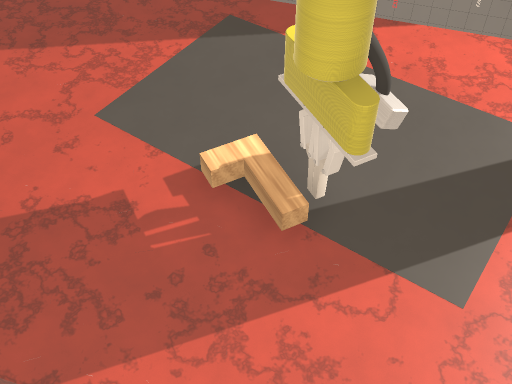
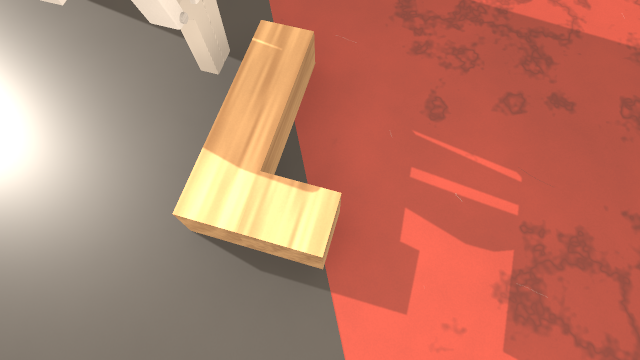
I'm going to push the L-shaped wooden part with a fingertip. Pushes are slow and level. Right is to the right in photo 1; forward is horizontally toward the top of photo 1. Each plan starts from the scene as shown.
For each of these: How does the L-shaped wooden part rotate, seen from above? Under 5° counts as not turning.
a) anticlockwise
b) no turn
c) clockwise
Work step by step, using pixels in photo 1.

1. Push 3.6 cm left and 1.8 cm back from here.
Center of mass: (256, 176)
Path: (315, 191) to (281, 205)
Looking along the push, its line passes 4.6 cm left of the center of mass.
Pushing on the left turns it clockwise.
Answer: c

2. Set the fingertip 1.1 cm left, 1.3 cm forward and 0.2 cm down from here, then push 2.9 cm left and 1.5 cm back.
Center of mass: (256, 176)
Path: (304, 183) to (277, 194)
Looking along the push, its line passes 2.9 cm left of the center of mass.
Pushing on the left turns it clockwise.
Answer: c
